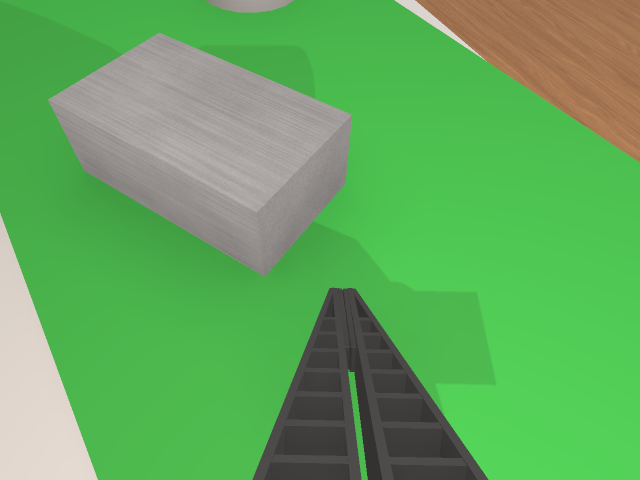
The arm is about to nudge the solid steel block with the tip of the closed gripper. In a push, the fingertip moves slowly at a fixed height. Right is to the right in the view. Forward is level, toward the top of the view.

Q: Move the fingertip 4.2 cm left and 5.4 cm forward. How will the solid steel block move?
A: It slides along with almost no turn.
